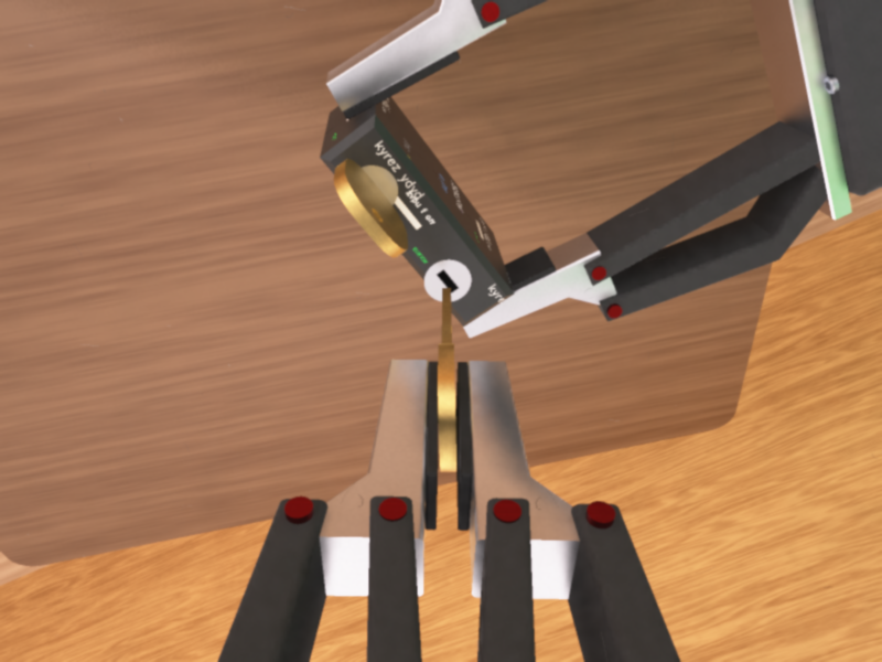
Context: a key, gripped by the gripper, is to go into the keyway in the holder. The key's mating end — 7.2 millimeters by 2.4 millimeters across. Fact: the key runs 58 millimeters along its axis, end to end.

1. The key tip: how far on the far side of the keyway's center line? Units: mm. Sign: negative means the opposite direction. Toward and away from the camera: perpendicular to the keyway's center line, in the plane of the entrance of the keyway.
-1.8
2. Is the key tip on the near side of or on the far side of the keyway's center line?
near side
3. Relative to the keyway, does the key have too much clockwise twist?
Yes.
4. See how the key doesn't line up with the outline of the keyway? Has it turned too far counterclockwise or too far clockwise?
clockwise
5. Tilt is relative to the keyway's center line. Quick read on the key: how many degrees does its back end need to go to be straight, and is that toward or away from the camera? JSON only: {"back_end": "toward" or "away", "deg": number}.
{"back_end": "toward", "deg": 2}
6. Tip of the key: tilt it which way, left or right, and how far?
5° to the left
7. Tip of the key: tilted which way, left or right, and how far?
5° to the right
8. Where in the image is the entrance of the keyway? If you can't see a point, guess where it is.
(447, 281)
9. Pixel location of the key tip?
(446, 293)
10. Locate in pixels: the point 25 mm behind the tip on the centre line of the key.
(447, 349)
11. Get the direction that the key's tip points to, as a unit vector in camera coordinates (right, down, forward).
[0.00, -0.57, 0.82]
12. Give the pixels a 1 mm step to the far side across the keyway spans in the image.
3.2
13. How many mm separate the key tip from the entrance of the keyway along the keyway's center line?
10.2 mm
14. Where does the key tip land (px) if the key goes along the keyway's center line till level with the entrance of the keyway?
(443, 276)
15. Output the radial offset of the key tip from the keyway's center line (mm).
2.0
